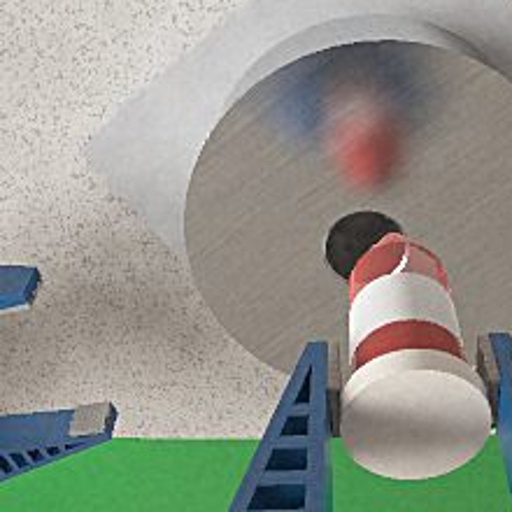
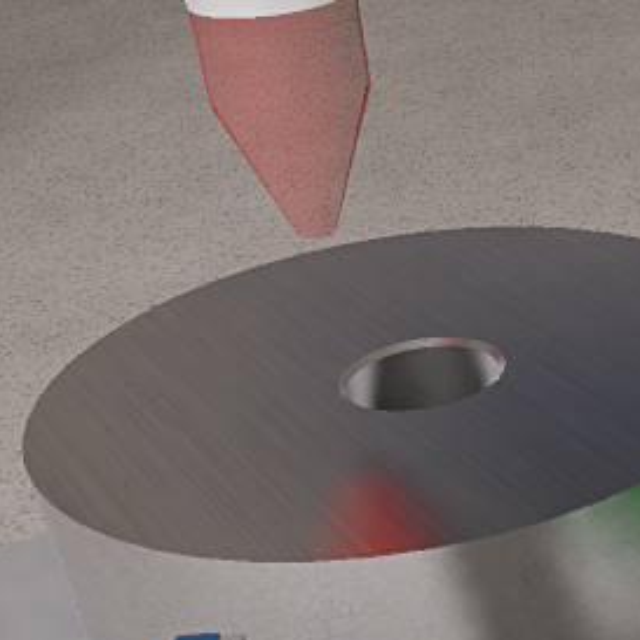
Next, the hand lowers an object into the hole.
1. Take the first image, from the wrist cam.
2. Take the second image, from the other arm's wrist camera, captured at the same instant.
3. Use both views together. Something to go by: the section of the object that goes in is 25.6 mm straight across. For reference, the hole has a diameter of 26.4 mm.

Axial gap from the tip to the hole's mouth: 23.6 mm
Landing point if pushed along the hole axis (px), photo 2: [344, 361]
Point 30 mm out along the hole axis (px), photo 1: [371, 298]
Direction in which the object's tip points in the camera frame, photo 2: [0.08, 0.81, 0.58]
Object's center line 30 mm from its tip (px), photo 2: [282, 47]
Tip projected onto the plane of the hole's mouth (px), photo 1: [386, 208]
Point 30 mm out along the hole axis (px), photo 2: [391, 201]
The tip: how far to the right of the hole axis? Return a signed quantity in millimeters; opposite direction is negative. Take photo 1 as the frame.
+8.9
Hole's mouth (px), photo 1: [365, 250]
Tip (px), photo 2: [317, 232]
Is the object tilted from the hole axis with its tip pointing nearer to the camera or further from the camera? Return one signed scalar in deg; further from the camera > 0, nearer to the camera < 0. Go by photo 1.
-1
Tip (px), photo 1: [393, 242]
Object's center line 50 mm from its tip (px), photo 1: [406, 347]
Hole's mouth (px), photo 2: [421, 372]
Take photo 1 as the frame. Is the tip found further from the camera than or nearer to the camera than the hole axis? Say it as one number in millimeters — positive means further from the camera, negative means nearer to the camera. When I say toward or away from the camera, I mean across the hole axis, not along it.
-13.9
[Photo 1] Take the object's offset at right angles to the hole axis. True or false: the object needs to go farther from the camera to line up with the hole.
True
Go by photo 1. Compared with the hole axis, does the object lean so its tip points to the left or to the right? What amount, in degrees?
Right, 2 deg
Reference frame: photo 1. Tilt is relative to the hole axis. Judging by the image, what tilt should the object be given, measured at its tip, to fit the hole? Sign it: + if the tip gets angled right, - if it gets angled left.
-2°
